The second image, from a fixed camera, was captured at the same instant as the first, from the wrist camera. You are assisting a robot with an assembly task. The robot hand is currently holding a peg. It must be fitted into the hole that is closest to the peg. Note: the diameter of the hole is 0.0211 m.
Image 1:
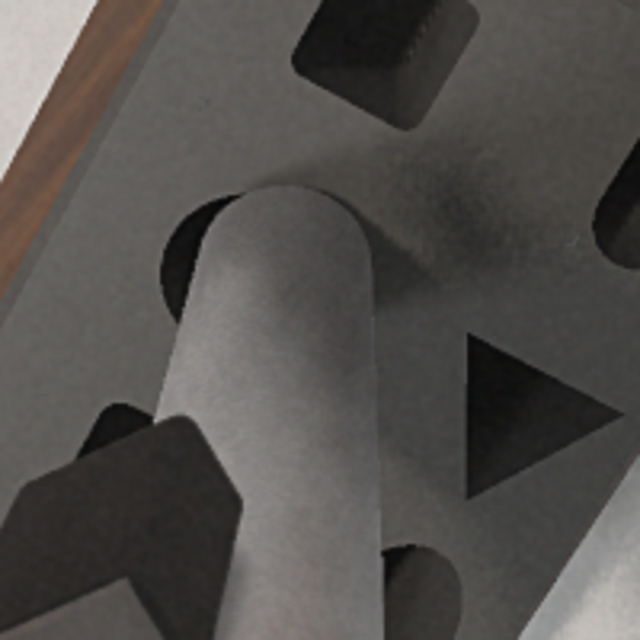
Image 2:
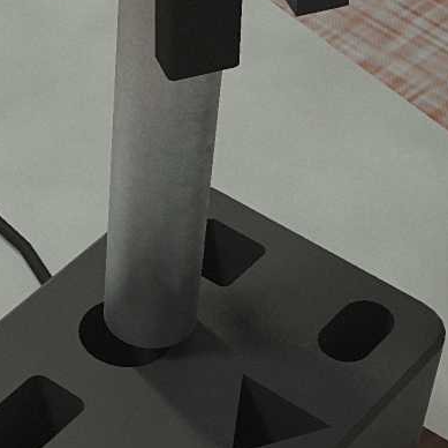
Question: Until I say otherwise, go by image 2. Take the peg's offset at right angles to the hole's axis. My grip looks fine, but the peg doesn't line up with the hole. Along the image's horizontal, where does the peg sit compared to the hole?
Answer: To the right of it.
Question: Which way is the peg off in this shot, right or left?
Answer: It's off to the right.
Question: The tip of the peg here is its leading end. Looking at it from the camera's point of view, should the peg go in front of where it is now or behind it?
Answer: front
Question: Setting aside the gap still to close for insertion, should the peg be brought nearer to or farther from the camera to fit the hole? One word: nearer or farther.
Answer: nearer
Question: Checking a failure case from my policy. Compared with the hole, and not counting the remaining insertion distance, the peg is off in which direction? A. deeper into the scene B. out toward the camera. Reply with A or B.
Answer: A
